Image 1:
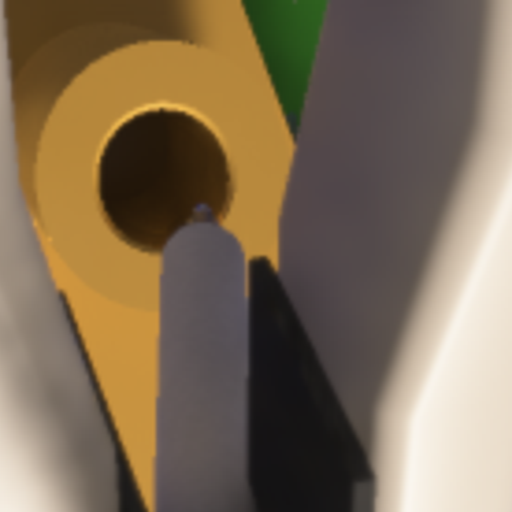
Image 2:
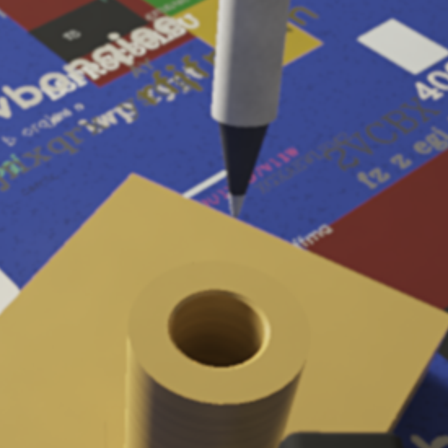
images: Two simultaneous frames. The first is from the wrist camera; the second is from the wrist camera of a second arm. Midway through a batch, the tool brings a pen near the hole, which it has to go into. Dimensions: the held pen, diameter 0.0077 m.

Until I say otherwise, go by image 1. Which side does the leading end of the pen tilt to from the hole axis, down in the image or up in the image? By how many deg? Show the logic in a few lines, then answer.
Leading end at [202, 207]
50 mm back along its center line: [205, 450]
If it were straight, that would be at [315, 289]
The difference has a component of 162.0 px down in the image
At about 13.48 px/mm, that's 162.0 / 13.48 = 12.0 mm
Its rear end leans asin(12.0 / 50) = 14° that way, so its leading end points up in the image
Answer: 14° up

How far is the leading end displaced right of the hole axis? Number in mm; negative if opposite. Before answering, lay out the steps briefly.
Leading end at [202, 207], hole at [164, 180]
Gap along the axis ≈ 23.6 mm
Pushed straight in, it lands at [165, 179]
Its miss has a component of 1.0 px right
Scale that way ≈ 9.36 px/mm
Offset = 1.0 / 9.36 = 0.1 mm
Answer: 0.1

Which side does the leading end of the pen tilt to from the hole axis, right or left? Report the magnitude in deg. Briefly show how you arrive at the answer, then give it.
Leading end at [202, 207]
50 mm back along its center line: [205, 450]
If it were straight, that would be at [315, 289]
The difference has a component of 104.4 px left
At about 13.07 px/mm, that's 104.4 / 13.07 = 8.0 mm
Its rear end leans asin(8.0 / 50) = 9° that way, so its leading end points right
Answer: 9° right
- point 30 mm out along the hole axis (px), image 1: [213, 215]
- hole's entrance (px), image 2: [218, 328]
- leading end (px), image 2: [235, 216]
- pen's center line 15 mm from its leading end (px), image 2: [245, 105]
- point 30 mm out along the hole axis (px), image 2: [241, 179]
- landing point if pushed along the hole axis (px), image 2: [217, 328]

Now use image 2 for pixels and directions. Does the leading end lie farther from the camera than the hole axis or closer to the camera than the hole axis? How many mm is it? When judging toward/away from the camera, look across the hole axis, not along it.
0.1 mm closer
